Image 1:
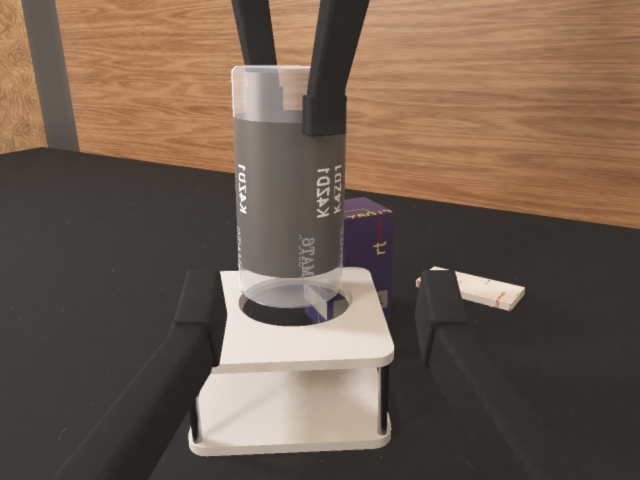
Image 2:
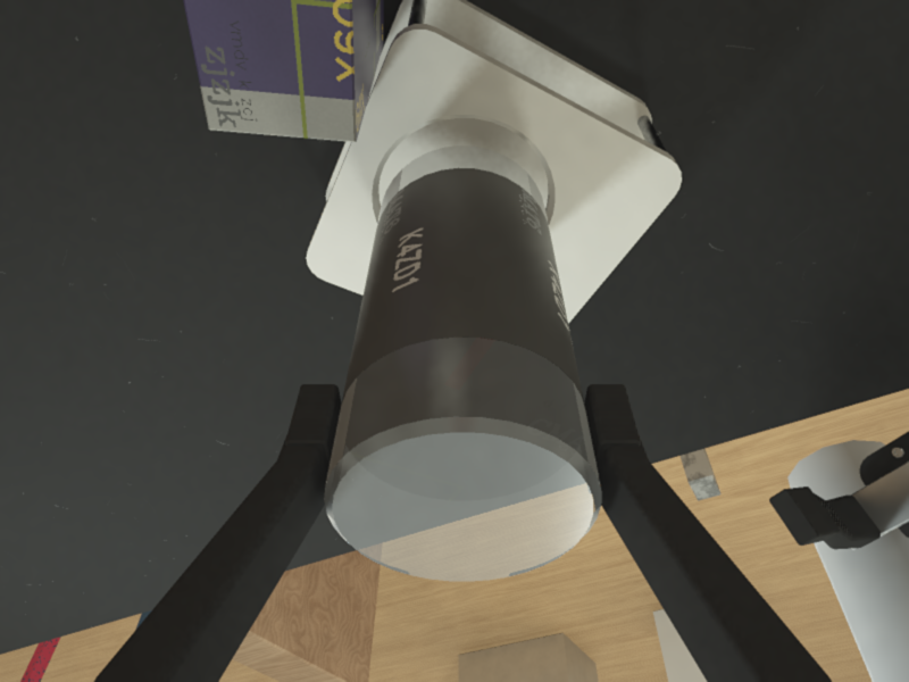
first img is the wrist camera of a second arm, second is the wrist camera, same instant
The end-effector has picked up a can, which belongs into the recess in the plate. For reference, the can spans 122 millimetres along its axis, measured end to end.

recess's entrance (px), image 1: [295, 298]
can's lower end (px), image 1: [291, 287]
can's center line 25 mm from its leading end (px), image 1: [290, 246]
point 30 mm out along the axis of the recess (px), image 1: [294, 250]
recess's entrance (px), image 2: [463, 204]
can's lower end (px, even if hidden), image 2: [462, 222]
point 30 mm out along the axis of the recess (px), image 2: [463, 251]
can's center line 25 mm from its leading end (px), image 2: [462, 261]
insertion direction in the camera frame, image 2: [0.00, -0.69, 0.73]
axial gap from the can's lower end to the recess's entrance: 7.9 mm
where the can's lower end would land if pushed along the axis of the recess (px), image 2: [462, 210]
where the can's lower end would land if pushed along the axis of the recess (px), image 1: [291, 299]
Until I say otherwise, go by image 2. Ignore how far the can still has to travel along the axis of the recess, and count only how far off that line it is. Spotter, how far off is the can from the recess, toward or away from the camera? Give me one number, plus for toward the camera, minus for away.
-2.7 mm
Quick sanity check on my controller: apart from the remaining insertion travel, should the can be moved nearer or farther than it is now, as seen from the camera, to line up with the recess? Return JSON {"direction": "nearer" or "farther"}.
{"direction": "nearer"}
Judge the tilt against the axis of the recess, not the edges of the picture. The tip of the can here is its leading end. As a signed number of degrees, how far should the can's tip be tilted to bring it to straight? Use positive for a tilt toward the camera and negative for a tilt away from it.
+1.9°
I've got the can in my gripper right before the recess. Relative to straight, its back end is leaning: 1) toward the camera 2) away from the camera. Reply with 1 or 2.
1
